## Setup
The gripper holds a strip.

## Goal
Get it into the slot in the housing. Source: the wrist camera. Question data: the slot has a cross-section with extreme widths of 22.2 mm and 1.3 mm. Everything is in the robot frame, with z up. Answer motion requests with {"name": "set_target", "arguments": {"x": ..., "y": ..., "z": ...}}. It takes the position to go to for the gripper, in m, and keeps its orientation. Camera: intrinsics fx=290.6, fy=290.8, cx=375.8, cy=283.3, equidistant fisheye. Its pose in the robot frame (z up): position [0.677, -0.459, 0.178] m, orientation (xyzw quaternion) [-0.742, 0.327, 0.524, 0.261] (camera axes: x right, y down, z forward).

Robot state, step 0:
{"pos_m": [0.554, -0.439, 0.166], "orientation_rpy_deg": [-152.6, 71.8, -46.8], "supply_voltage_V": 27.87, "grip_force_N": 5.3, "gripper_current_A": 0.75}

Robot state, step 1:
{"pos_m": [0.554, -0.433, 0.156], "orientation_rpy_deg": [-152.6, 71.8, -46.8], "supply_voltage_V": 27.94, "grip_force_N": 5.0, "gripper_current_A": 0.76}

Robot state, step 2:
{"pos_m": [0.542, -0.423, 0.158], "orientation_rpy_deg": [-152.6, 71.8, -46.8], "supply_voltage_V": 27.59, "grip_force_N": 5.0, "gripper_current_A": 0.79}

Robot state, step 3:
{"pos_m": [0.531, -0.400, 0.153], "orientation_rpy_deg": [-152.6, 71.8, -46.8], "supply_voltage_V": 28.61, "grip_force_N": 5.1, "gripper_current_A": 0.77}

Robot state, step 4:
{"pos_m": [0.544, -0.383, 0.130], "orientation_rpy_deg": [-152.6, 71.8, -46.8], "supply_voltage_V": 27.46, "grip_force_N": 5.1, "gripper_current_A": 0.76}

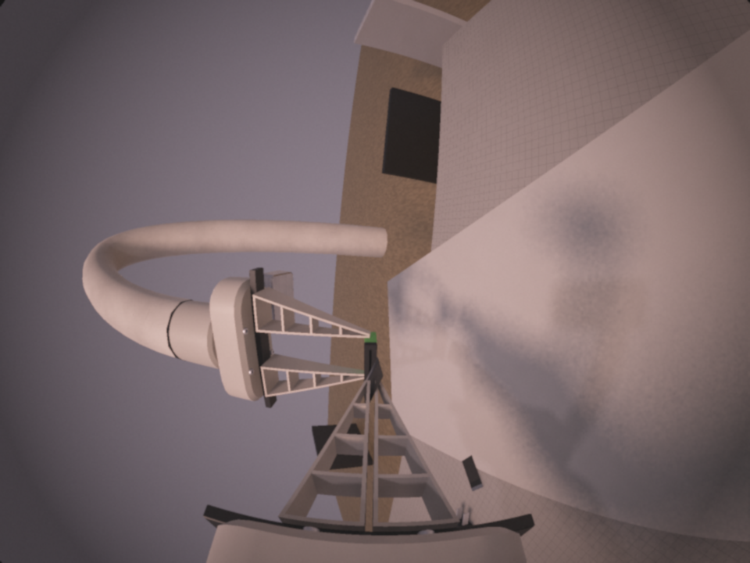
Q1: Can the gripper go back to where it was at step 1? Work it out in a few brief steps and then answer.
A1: Now at [0.544, -0.383, 0.130]
Move by [0.010, -0.050, 0.026]
x: 0.544 + 0.010 = 0.554
y: -0.383 - 0.050 = -0.433
z: 0.130 + 0.026 = 0.156
=> {"name": "set_target", "arguments": {"x": 0.554, "y": -0.433, "z": 0.156}}
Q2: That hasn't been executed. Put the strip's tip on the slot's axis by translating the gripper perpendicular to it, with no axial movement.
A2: {"name": "set_target", "arguments": {"x": 0.542, "y": -0.384, "z": 0.130}}
